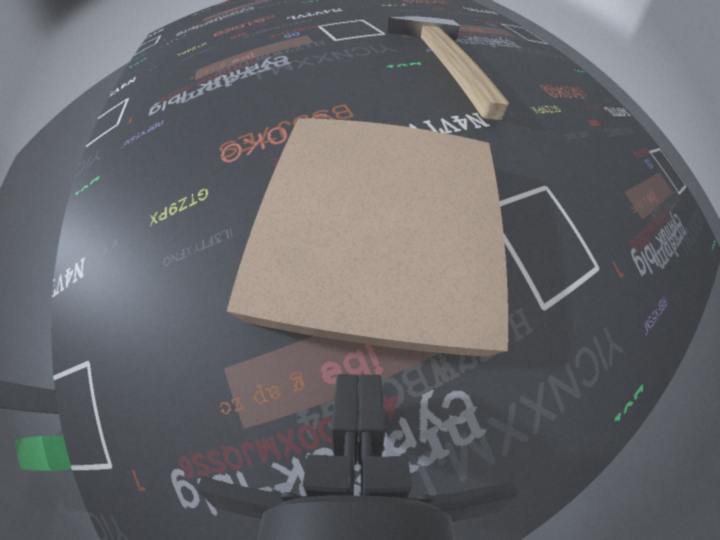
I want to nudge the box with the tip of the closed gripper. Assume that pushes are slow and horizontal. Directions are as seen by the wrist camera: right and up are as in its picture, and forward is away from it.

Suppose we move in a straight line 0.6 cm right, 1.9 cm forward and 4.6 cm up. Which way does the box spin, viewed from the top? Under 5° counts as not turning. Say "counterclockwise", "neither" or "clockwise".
neither

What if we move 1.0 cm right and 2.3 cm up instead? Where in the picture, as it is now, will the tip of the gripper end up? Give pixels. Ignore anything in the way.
[383, 345]

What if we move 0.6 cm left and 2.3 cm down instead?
[346, 438]
